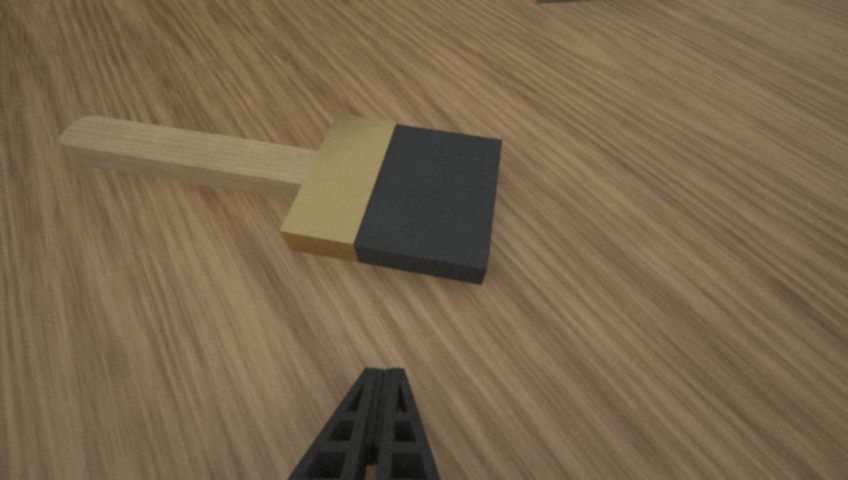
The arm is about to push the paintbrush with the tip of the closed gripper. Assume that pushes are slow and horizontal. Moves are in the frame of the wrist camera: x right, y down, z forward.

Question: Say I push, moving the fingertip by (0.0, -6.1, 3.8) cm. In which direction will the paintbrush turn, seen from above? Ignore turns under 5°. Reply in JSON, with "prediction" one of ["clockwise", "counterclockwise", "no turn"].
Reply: {"prediction": "counterclockwise"}
